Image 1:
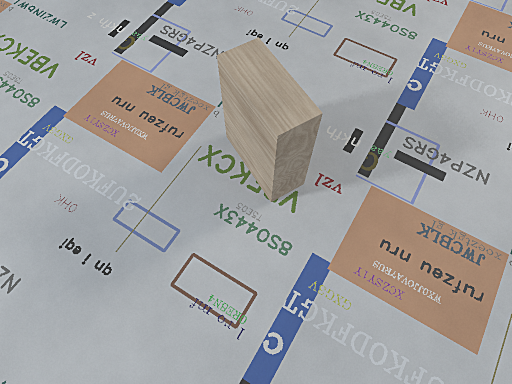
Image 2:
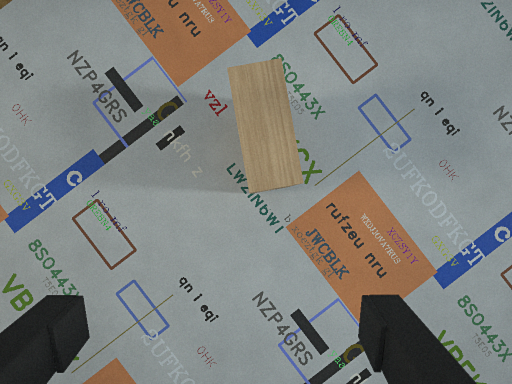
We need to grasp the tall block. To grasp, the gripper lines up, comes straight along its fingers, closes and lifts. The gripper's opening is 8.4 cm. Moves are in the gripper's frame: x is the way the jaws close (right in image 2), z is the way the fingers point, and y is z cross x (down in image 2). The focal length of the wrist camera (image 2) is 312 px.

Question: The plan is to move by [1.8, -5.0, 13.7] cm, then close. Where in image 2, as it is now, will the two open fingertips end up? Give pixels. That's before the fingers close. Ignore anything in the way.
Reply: [205, 128] and [326, 128]

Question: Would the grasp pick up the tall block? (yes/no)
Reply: yes

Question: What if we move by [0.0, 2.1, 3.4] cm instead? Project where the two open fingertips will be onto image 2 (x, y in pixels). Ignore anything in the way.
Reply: [135, 308] and [330, 308]

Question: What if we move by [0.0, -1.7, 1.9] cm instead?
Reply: [109, 241] and [345, 241]

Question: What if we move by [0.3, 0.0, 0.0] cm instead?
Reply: [95, 316] and [367, 315]

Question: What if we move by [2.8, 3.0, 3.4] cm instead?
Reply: [201, 325] and [392, 325]
